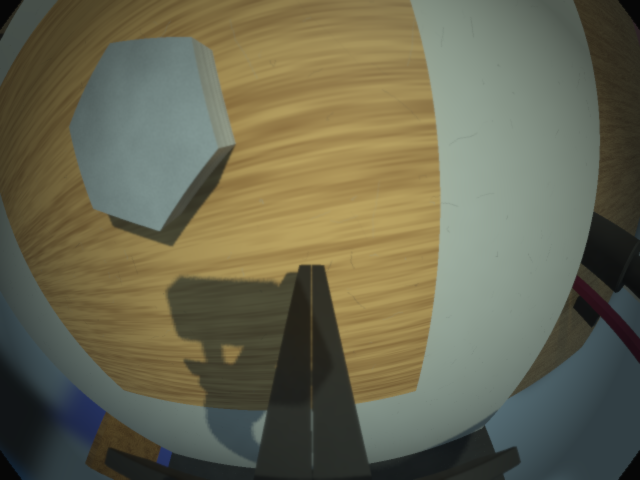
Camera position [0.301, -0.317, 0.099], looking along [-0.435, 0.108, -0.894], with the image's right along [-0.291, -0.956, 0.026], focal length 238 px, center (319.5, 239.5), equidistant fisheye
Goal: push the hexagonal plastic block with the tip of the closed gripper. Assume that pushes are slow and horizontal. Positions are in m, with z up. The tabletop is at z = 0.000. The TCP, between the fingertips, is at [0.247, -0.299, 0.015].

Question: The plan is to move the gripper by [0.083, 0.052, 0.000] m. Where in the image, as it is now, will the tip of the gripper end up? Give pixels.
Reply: [132, 134]

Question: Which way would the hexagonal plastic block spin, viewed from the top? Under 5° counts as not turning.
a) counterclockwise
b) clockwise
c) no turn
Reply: c
